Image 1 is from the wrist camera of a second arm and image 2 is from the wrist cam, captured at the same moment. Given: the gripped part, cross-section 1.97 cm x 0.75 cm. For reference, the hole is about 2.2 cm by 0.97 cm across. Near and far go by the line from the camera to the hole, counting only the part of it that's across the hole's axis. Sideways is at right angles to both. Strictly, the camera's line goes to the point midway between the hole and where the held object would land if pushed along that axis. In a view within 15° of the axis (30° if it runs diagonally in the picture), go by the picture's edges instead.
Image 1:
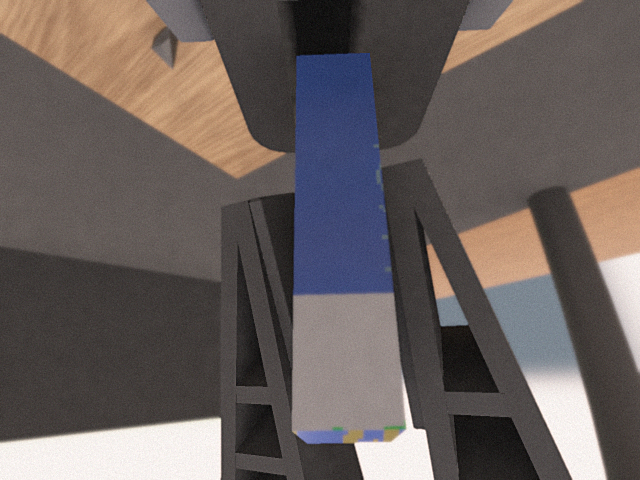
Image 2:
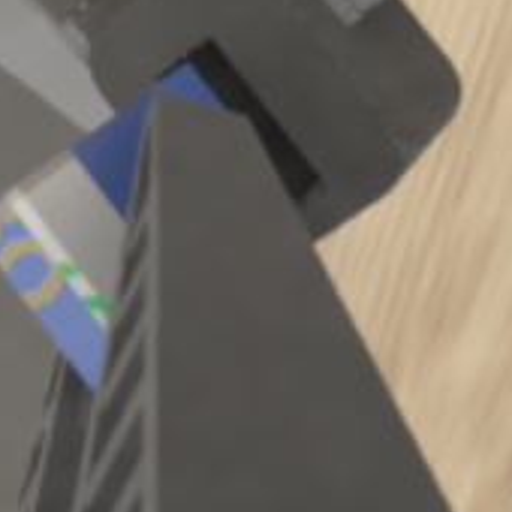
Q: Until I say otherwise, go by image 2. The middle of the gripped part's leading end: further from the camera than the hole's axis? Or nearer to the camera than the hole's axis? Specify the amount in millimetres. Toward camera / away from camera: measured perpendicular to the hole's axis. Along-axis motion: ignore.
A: Nearer, 1 mm
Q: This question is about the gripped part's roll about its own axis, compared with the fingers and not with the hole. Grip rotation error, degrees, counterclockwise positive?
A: -22°
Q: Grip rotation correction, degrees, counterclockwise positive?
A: +22°
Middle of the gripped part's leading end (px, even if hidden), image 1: (332, 117)
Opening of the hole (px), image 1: (324, 85)
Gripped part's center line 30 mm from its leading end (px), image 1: (341, 357)
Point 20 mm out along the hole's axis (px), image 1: (327, 215)
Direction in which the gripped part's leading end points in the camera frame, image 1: [-0.02, -0.94, 0.34]
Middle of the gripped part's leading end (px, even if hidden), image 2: (225, 147)
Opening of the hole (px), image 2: (240, 132)
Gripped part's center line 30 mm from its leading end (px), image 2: (82, 271)
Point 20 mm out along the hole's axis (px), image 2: (156, 205)
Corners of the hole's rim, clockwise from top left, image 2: (155, 77), (209, 33), (330, 189), (272, 229)
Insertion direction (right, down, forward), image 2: [0.45, -0.25, 0.86]
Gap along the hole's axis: 6 mm
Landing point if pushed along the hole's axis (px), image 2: (246, 128)
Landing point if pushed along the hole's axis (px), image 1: (331, 85)
